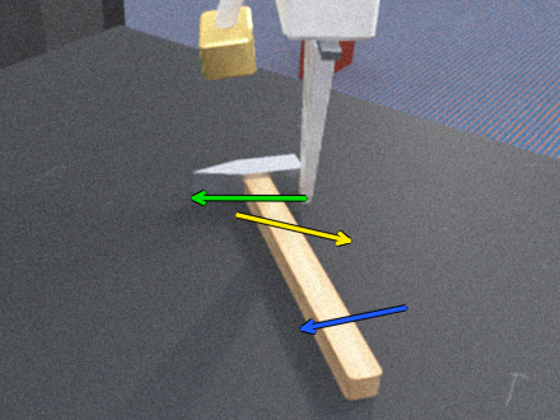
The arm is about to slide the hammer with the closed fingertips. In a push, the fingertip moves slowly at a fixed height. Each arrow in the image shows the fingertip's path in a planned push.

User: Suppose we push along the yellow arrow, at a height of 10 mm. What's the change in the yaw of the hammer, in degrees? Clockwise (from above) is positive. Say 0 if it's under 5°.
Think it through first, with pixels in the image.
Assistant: The push goes from (237, 215) to (348, 240).
In the image, it goes mostly right.
The center of mass is at (262, 189).
The push's line passes below the center of mass.
Pushing right, below the center of mass, turns it counterclockwise.
Answer: -33
